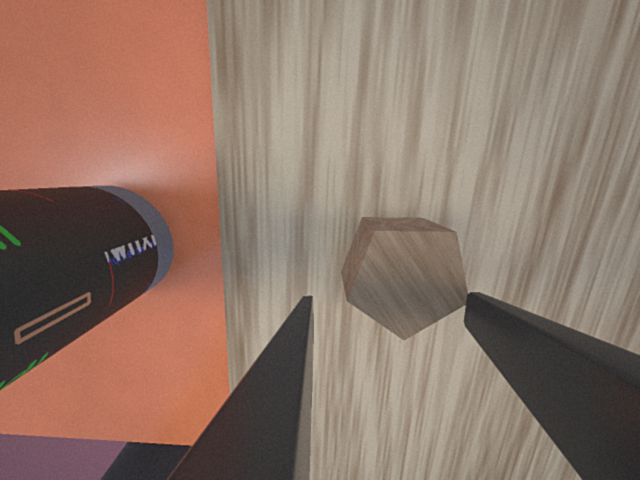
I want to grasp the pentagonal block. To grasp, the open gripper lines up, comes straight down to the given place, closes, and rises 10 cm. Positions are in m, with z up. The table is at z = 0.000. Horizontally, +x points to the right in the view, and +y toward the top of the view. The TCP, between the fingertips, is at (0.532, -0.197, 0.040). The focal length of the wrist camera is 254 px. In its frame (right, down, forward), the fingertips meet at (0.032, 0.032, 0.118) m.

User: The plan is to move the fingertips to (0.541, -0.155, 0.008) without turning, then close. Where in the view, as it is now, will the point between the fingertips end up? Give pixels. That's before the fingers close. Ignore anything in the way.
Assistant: (395, 211)

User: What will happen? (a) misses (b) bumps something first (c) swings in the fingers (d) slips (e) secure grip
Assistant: e

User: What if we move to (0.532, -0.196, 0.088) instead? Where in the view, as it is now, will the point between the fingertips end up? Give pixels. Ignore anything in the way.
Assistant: (433, 396)

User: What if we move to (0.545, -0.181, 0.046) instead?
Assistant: (427, 285)
